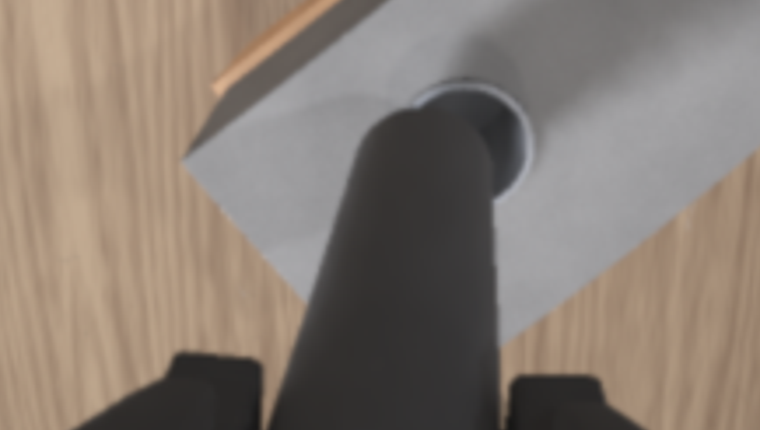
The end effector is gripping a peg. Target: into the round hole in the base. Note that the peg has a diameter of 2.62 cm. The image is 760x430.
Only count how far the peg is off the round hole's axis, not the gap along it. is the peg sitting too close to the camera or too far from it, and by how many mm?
too close to the camera, 3.5 mm

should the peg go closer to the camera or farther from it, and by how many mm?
farther from the camera, 3.5 mm

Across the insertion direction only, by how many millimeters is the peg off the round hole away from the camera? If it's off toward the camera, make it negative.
-3.5 mm

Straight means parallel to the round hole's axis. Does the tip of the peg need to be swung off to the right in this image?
No.

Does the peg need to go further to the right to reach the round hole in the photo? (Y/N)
Y

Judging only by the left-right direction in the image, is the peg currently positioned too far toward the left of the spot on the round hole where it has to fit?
Yes

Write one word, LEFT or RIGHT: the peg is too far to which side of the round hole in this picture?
LEFT
